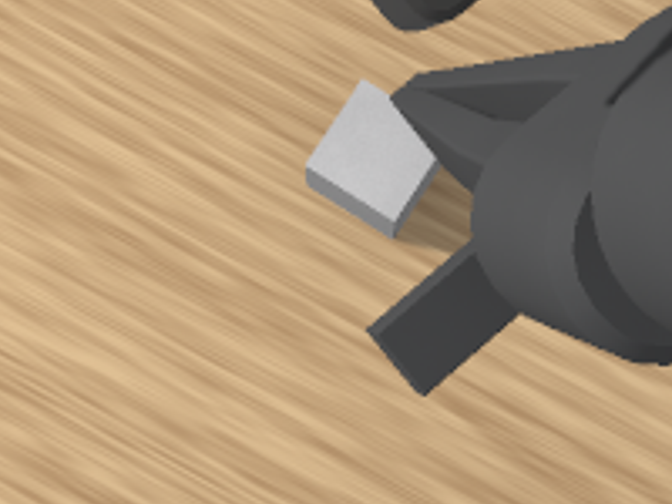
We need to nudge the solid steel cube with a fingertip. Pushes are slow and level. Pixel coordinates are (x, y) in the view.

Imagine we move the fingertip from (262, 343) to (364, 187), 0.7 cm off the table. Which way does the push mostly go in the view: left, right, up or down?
up

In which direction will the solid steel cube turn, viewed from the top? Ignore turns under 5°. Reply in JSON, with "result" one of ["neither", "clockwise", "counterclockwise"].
{"result": "neither"}
